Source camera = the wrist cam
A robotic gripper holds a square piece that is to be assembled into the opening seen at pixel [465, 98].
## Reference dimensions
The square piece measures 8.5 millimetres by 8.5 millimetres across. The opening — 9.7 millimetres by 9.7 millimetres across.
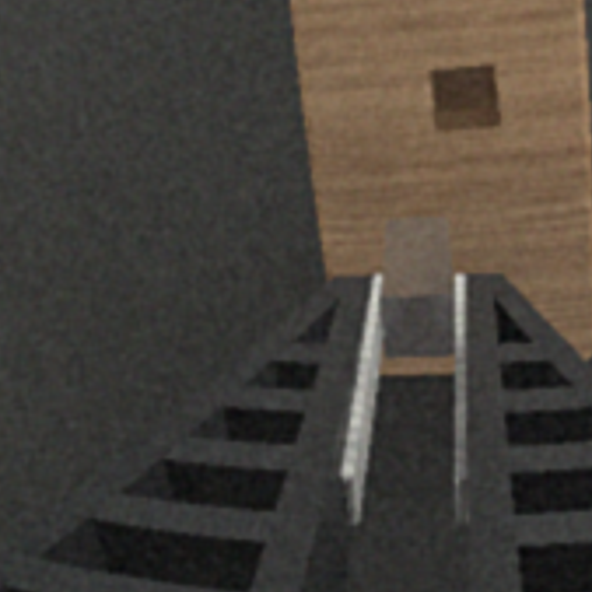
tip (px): (417, 244)
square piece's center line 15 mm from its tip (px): (418, 287)
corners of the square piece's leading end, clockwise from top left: (386, 218), (446, 216), (448, 269), (389, 271)
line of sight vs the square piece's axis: 22 degrees
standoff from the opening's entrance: 8 mm
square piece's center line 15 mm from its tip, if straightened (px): (413, 297)
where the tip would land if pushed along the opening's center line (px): (419, 219)
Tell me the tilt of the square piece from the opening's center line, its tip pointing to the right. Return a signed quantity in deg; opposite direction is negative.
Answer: -2
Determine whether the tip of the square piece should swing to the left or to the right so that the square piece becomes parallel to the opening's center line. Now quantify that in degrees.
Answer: 2 degrees right
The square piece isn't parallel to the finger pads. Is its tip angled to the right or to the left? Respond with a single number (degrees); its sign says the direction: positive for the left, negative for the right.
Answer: 3
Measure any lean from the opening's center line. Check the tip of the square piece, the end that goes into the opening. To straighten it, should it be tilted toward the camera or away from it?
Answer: Toward the camera
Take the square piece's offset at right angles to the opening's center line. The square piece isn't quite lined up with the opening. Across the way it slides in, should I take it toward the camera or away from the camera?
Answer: toward
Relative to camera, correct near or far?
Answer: Near
